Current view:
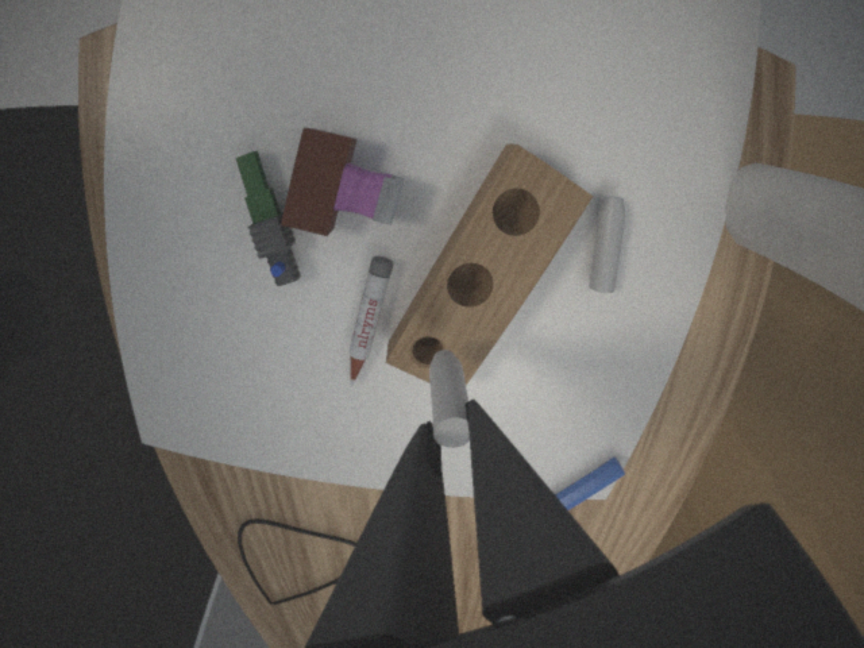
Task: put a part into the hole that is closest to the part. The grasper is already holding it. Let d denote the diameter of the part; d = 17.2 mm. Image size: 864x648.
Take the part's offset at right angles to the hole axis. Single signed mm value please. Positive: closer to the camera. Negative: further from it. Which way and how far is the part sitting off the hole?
5.9
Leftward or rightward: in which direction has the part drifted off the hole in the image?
Rightward
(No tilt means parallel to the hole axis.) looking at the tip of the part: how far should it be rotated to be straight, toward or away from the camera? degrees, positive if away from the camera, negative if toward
+3°
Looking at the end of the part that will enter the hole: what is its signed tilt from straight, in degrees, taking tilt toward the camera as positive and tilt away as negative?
3°
